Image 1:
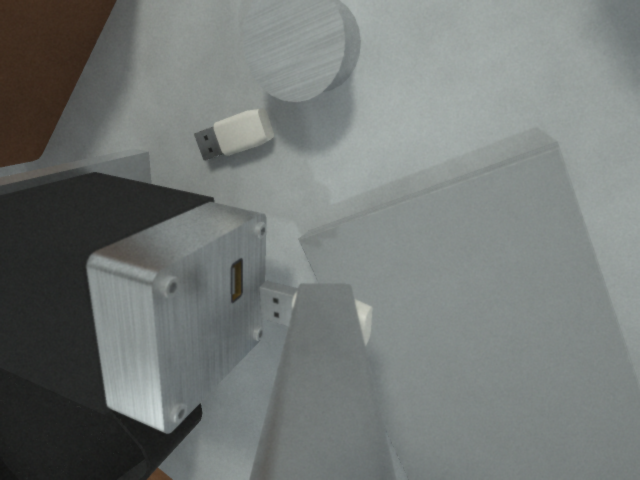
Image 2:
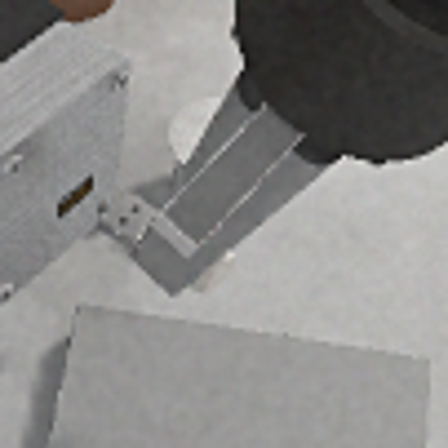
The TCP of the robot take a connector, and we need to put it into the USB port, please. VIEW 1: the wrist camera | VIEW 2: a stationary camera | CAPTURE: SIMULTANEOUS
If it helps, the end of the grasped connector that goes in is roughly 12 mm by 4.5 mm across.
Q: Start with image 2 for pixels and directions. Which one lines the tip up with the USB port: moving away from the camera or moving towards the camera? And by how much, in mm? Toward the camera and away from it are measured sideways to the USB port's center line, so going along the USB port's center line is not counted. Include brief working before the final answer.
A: Image 2: tip at (112, 210), USB port at (75, 196)
Image 1: tip at (263, 299), USB port at (236, 280)
Let g be the gap along the axis, d the offset away from image 2's camera, and s the offset downward in image 2
s ≈ -2.1 mm
In image 2 it looks 9.9 mm out along the axis: 0.91 g + 0.41 d = 9.9
In image 1 it looks 3.4 mm across the axis (down is positive): -0.95 d + 0.32 s = 3.4
Solving: g = 12.8 mm, d = -4.3 mm
Answer: 4.3 mm away
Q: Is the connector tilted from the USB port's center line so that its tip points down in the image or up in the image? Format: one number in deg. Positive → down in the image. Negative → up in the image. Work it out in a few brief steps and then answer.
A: Tip at (112, 210)
30 mm back along its center line: (207, 267)
If it were straight, that would be at (205, 268)
The difference has a component of 2.3 px up in the image
At about 3.98 px/mm, that's 2.3 / 3.98 = 0.6 mm
Its tail end leans asin(0.6 / 30) = 1° that way, so its tip points down in the image
Answer: 1
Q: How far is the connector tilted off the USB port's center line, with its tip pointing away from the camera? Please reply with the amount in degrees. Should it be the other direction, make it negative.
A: -1
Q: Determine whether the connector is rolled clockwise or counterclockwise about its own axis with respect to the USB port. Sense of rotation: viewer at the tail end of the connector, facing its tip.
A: Counterclockwise
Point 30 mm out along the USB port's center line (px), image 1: (320, 304)
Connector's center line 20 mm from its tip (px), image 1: (322, 315)
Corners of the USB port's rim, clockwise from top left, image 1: (232, 266), (241, 260), (241, 294), (232, 301)
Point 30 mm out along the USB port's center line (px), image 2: (166, 253)
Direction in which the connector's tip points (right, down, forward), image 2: [-0.81, -0.45, 0.38]
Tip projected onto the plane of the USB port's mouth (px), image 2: (73, 186)
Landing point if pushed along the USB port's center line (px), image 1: (229, 289)
